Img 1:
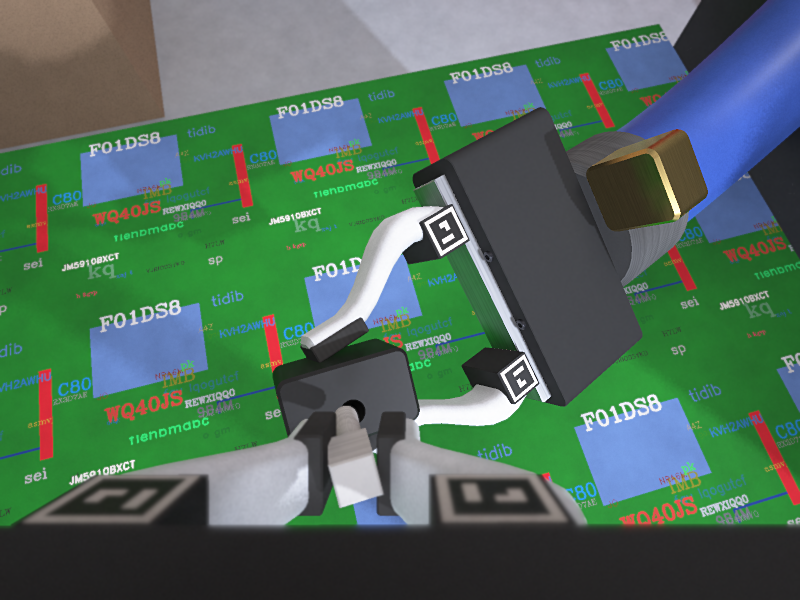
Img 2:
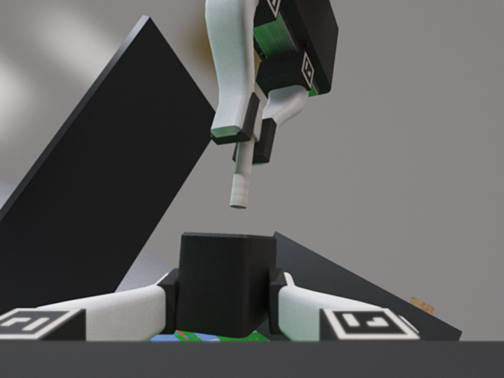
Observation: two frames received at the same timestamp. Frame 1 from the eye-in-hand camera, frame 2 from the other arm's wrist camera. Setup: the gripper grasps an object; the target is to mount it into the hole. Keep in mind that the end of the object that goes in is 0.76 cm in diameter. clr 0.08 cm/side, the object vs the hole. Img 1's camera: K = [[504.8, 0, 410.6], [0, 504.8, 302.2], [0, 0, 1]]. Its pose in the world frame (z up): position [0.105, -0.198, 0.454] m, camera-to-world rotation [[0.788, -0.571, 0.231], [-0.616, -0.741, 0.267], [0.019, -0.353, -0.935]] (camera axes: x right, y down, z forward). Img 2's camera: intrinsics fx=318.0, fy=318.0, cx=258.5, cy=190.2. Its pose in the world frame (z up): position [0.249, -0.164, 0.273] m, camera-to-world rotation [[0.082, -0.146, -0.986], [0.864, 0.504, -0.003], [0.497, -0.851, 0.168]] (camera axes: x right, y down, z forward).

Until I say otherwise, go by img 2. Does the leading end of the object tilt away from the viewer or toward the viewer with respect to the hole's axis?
Toward

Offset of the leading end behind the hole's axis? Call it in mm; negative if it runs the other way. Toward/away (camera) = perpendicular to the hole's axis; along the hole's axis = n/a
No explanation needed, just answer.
3.0

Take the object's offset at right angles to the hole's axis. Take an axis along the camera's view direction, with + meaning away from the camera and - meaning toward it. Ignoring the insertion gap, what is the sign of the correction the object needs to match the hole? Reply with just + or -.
-

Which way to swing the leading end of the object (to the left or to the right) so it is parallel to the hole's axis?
Right

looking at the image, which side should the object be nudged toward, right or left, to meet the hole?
left

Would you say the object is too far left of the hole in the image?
No
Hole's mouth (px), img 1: (352, 412)
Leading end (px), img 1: (345, 417)
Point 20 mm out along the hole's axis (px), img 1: (364, 427)
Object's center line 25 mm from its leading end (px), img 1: (349, 440)
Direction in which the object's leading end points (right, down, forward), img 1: [-0.17, -0.03, 0.98]
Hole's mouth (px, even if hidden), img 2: (227, 234)
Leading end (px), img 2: (238, 206)
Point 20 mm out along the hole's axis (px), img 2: (230, 189)
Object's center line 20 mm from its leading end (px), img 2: (243, 165)
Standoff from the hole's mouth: 12.5 mm
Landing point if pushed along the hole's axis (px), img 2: (236, 234)
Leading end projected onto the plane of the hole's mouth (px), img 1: (339, 408)
